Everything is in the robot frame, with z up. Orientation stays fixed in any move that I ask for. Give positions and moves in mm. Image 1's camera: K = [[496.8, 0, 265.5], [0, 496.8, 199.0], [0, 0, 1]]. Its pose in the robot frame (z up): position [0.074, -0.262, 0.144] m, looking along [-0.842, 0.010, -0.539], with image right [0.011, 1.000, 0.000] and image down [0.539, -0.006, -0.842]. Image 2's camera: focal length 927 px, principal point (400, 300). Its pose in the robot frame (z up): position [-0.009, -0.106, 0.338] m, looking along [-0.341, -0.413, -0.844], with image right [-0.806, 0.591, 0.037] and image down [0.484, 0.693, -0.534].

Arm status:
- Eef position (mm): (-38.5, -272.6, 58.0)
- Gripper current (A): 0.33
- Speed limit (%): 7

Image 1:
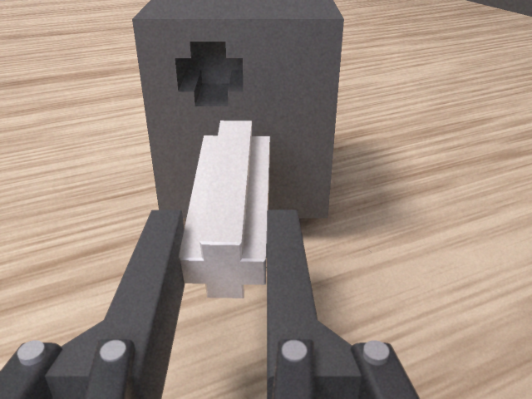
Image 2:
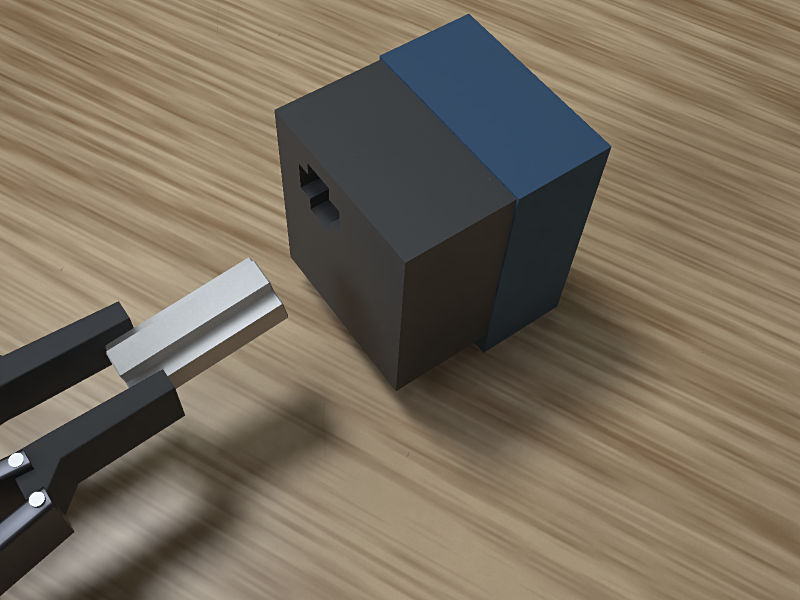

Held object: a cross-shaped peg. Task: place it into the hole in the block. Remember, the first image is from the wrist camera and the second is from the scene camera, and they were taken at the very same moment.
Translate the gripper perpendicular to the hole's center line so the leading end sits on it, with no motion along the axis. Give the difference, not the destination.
(-0.1, -11.6, 16.7)
